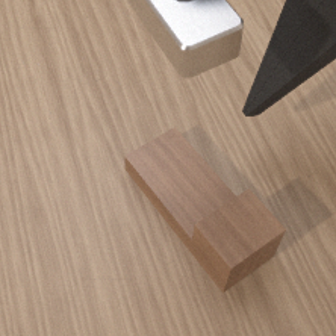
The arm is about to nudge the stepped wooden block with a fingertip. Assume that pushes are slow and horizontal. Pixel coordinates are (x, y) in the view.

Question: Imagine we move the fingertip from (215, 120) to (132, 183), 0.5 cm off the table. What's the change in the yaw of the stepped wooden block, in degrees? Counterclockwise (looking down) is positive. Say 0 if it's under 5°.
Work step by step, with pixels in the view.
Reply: In the view, it goes mostly left.
The center of mass is at (207, 212). Projected to the push's height, it's at (206, 218).
The push's line passes above the center of mass.
Pushing left, above the center of mass, turns it counterclockwise.
Answer: 37
